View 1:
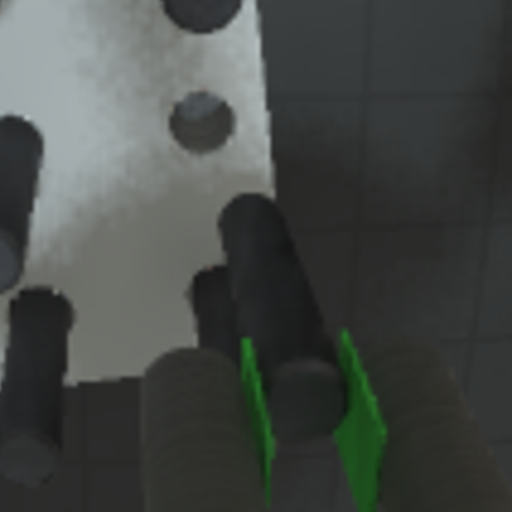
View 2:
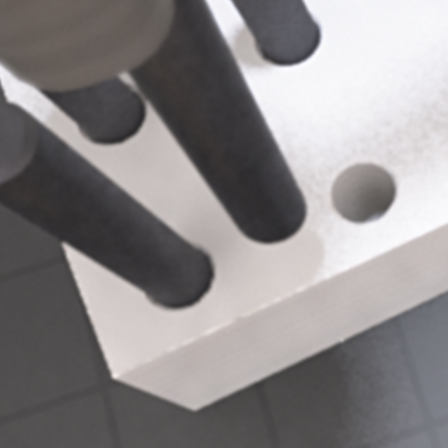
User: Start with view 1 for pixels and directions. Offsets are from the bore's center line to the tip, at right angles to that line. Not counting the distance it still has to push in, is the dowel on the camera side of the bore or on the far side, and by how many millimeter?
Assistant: On the far side, 14.5 mm.
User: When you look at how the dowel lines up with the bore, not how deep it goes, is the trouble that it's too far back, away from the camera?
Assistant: Yes
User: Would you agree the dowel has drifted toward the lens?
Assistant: No
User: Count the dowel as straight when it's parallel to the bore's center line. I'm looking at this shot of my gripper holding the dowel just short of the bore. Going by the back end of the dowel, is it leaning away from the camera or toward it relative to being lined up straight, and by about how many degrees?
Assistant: Toward the camera, 5.9°
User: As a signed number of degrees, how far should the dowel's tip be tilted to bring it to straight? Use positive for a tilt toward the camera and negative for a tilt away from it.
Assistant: +5.9°
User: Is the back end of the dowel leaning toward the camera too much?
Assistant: Yes
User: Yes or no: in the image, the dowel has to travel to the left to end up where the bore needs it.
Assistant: Yes
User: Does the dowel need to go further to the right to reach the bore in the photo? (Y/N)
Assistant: N
